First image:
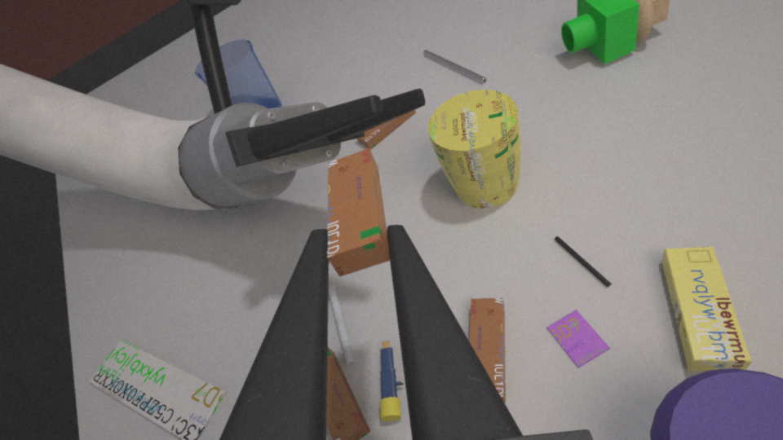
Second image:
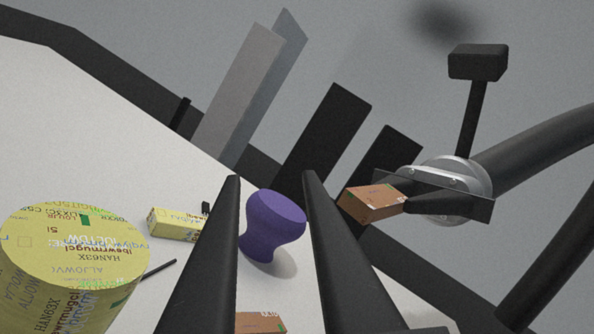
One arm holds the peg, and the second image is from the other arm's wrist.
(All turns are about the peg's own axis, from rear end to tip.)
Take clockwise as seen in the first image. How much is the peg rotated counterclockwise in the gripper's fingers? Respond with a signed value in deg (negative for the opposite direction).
20
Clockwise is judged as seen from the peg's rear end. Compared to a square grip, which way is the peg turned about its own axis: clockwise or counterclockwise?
Counterclockwise
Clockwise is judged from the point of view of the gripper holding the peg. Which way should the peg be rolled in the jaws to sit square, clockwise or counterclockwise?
Clockwise
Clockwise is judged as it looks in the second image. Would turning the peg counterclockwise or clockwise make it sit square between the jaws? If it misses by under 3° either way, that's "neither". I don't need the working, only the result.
Counterclockwise
